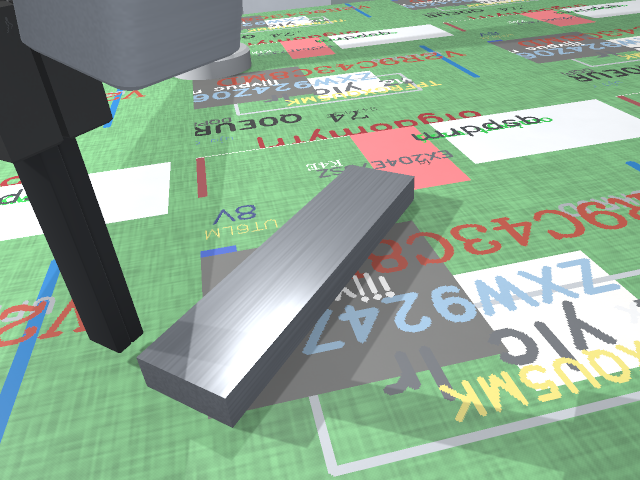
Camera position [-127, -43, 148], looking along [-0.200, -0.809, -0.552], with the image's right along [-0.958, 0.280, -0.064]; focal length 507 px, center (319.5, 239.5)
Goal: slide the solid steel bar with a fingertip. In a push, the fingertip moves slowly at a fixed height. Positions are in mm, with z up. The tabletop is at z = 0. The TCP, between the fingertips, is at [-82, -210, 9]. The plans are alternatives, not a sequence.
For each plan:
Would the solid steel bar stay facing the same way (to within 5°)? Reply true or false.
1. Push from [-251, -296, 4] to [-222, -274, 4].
true
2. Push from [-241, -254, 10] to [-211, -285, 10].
false
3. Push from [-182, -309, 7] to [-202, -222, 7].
false
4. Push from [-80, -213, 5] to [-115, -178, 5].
false
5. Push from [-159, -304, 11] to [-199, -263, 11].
false
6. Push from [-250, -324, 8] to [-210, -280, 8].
true
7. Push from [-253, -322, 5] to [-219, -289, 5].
true
